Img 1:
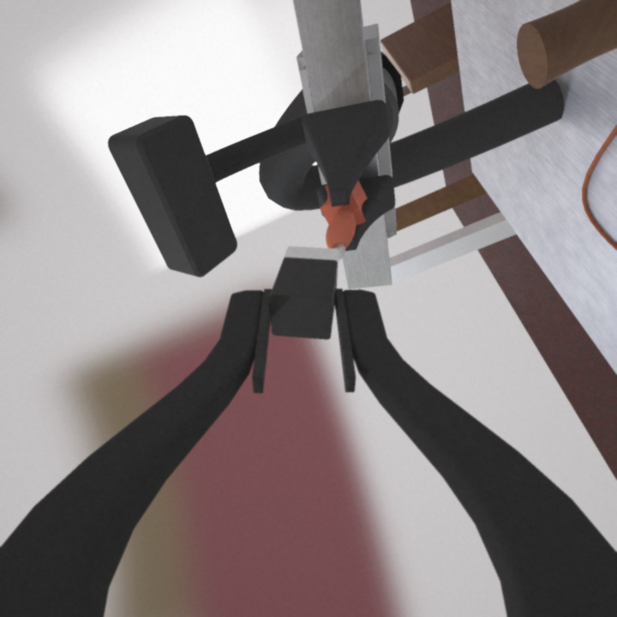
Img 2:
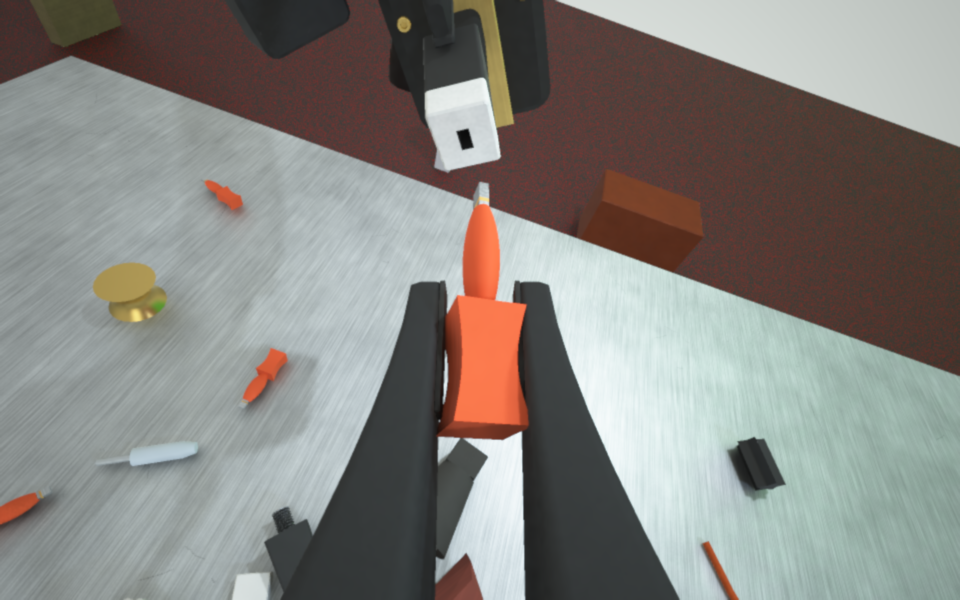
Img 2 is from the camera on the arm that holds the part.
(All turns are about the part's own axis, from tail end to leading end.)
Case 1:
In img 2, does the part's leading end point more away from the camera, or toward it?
away
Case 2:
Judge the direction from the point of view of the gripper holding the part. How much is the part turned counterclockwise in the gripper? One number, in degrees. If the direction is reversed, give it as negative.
-17
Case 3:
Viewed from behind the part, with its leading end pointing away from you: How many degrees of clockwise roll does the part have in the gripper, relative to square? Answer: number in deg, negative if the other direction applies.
17
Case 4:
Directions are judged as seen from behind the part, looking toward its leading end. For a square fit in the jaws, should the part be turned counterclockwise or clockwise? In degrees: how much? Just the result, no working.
counterclockwise, 17°
